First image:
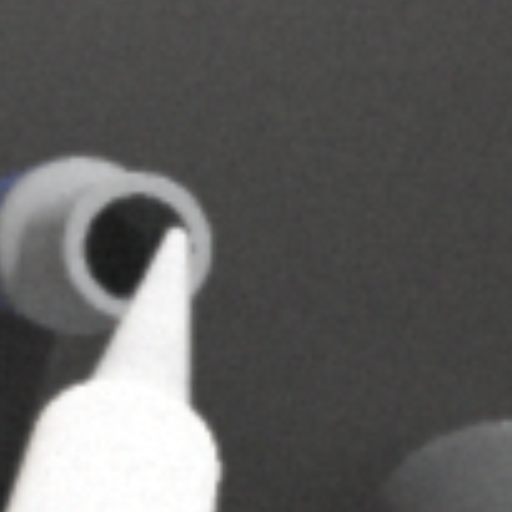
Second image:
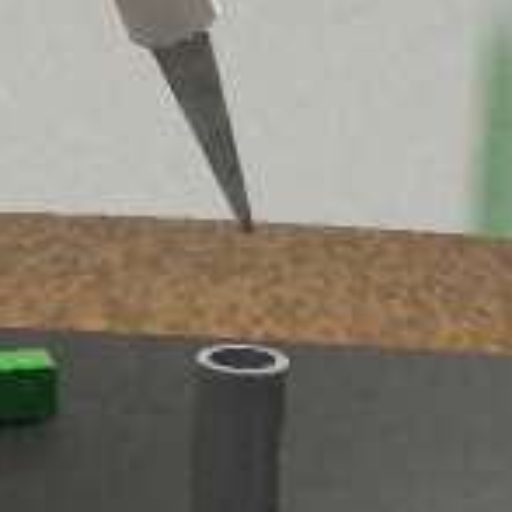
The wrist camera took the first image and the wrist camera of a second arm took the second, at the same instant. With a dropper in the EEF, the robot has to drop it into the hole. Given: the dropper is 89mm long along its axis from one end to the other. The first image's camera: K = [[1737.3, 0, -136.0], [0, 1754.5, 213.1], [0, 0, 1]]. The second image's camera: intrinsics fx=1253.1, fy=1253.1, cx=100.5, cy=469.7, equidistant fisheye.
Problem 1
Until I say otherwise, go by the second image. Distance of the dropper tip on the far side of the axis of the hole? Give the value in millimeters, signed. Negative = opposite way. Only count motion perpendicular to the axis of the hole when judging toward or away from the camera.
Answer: +1.0

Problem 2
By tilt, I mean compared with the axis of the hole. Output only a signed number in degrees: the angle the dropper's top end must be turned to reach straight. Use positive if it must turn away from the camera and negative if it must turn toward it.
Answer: 24.0

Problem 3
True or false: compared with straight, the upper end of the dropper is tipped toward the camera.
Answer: True

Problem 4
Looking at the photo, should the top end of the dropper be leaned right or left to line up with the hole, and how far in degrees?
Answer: Right, 17.9°

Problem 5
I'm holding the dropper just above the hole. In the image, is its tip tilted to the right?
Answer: Yes
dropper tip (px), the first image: [176, 238]
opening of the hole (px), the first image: [137, 248]
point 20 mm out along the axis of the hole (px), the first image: [176, 250]
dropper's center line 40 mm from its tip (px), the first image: [118, 481]
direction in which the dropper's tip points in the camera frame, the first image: [0.26, -0.40, 0.88]
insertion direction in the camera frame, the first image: [-0.01, 0.01, 1.00]
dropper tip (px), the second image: [249, 231]
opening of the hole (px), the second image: [242, 358]
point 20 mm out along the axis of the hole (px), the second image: [248, 236]
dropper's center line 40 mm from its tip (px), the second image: [168, 8]
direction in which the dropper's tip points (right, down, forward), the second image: [0.34, 0.67, 0.66]
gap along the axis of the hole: 20.6 mm
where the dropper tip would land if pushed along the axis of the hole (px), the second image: [243, 356]
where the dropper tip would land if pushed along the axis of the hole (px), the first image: [137, 238]
